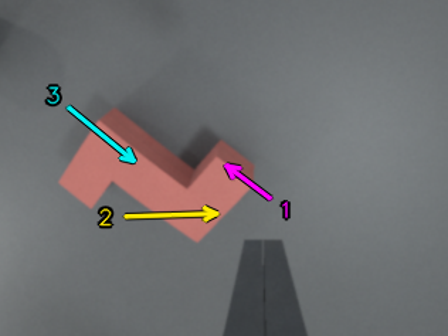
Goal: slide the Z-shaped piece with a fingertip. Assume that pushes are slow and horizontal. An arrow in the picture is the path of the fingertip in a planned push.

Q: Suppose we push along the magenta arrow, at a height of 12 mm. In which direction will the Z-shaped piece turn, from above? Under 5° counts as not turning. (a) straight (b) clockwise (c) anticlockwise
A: c
